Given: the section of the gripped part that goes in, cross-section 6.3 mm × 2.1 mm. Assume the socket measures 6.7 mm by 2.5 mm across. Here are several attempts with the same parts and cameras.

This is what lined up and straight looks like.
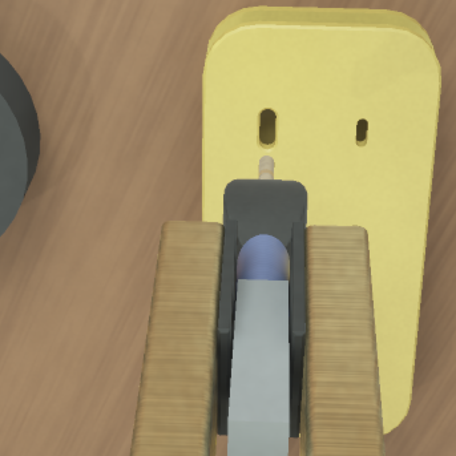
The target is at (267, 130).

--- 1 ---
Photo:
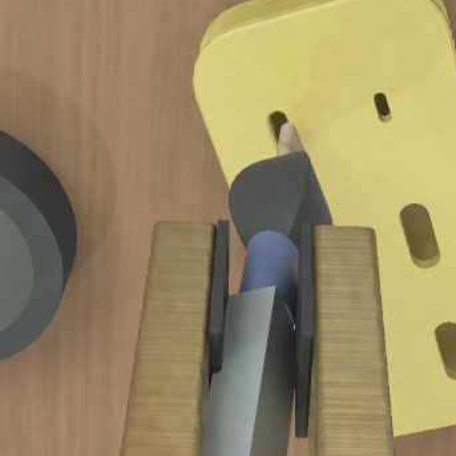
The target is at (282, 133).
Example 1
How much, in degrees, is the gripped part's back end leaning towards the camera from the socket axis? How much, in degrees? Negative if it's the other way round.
-5.2
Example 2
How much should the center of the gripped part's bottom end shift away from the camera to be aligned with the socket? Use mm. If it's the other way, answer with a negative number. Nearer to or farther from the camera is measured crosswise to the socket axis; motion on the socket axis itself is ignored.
0.2
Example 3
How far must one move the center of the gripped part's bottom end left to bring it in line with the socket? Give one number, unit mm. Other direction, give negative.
1.7

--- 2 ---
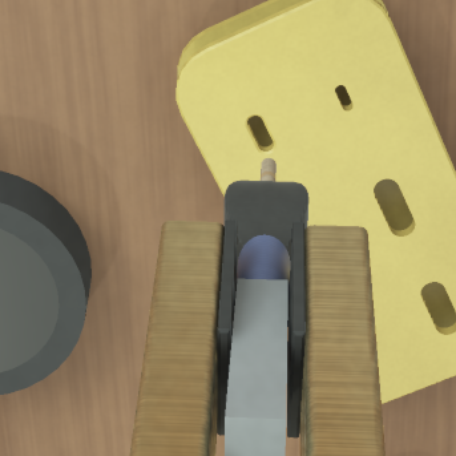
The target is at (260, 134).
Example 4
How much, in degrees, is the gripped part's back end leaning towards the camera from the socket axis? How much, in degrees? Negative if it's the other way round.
2.2
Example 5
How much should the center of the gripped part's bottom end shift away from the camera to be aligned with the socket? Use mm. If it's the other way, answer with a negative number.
3.5
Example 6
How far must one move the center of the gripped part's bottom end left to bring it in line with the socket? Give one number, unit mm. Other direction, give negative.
0.5

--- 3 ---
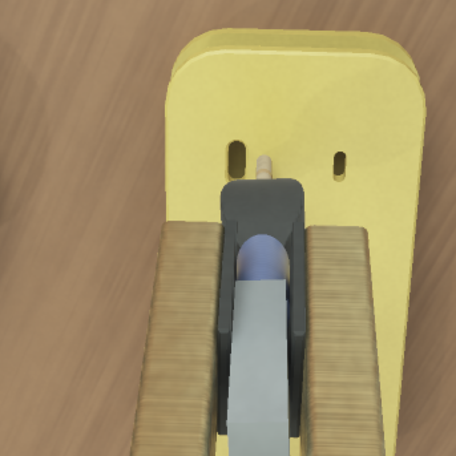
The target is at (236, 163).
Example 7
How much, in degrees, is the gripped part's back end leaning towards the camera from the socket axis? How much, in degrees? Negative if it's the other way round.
-0.1
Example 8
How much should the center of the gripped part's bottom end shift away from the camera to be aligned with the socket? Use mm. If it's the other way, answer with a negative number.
-1.3
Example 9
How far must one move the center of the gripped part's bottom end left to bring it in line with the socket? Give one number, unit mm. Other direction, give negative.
4.0

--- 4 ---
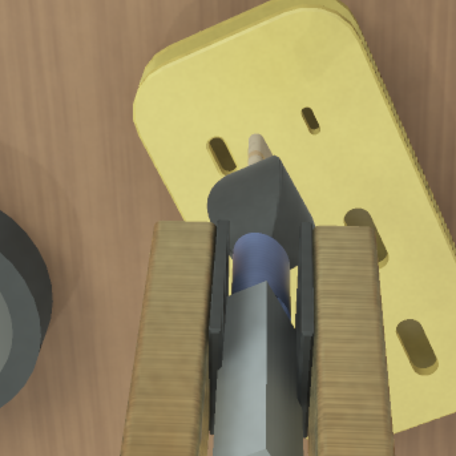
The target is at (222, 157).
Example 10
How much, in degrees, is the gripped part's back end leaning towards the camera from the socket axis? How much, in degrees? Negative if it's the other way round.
-6.5
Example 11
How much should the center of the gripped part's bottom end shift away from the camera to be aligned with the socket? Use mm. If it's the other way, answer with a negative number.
6.5
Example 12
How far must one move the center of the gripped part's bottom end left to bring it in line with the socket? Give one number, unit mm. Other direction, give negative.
5.7

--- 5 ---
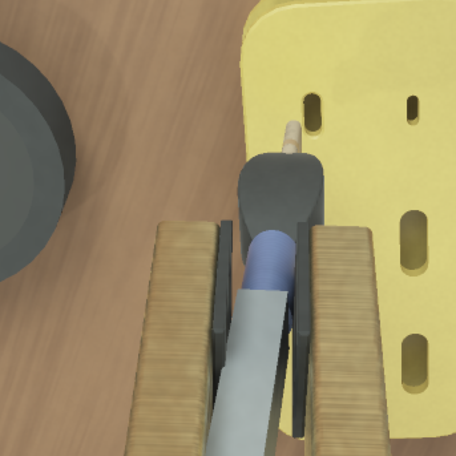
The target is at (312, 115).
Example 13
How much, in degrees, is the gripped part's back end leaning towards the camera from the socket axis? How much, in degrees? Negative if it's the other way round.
-10.5
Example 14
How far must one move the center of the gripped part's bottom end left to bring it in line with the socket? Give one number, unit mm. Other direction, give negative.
-2.8

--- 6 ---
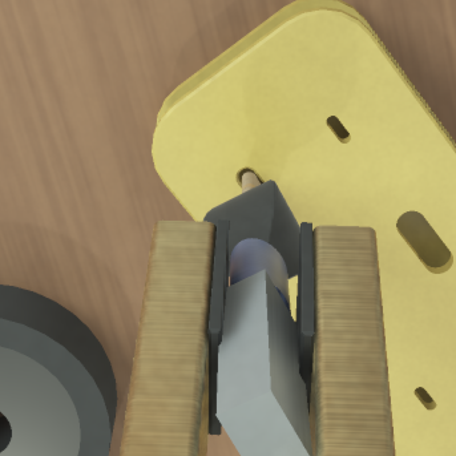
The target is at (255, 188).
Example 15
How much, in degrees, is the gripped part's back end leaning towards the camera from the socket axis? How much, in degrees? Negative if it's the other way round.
0.0
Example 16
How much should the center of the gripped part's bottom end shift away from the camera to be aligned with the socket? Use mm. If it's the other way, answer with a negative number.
0.0
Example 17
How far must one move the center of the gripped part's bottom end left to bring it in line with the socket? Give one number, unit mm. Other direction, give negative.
0.0

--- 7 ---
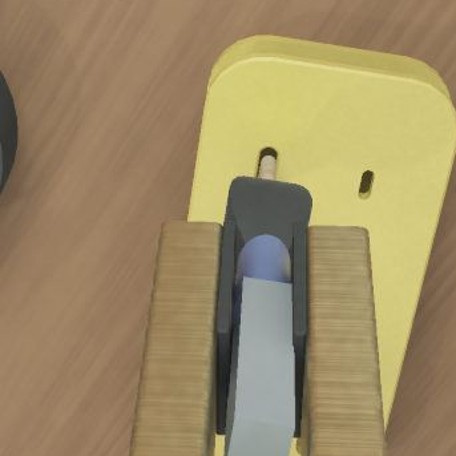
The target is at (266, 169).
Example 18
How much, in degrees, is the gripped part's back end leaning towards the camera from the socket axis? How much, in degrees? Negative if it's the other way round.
0.2
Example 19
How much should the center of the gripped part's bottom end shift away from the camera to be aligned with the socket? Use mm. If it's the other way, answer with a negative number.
0.1
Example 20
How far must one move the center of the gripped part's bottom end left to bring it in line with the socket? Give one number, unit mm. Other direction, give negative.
0.0
